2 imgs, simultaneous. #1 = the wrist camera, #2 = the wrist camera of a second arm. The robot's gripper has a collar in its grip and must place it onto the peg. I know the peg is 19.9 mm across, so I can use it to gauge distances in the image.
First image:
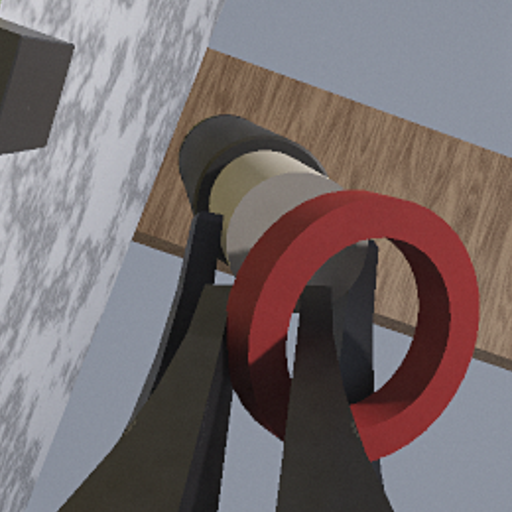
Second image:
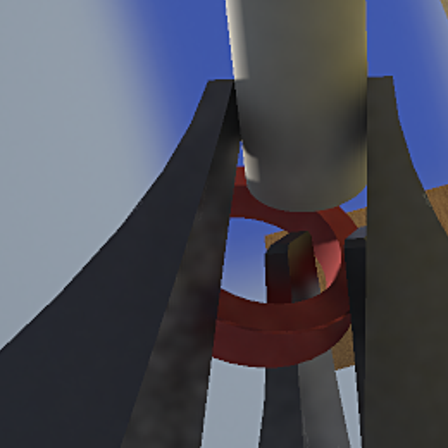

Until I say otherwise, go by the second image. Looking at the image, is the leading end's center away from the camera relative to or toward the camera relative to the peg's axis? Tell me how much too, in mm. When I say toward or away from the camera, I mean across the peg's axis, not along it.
toward, 7 mm
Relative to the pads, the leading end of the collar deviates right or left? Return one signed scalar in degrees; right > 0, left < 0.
33
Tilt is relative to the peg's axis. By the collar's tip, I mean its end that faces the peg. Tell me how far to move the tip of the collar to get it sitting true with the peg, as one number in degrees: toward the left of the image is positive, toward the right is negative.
20°
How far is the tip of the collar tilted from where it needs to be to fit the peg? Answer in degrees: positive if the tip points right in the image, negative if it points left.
+20°
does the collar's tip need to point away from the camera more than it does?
yes
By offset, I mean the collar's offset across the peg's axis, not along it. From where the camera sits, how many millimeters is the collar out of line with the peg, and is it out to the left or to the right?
8 mm, to the left
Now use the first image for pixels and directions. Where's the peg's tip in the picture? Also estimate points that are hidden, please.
(298,243)
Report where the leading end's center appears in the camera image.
(342,320)
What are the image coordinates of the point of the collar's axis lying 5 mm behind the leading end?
(362,329)
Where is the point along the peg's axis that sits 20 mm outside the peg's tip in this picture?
(323,271)
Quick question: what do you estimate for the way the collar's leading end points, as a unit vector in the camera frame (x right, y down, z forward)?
[-0.55, -0.21, 0.81]
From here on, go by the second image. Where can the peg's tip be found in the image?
(308,173)
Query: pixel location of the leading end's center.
(263,239)
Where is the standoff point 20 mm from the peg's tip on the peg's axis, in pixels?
(315,269)
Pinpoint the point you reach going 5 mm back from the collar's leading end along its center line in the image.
(254,262)
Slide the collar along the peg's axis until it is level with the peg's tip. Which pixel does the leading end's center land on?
(259,207)
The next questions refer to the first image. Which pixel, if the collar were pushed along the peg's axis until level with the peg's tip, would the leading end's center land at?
(334,309)
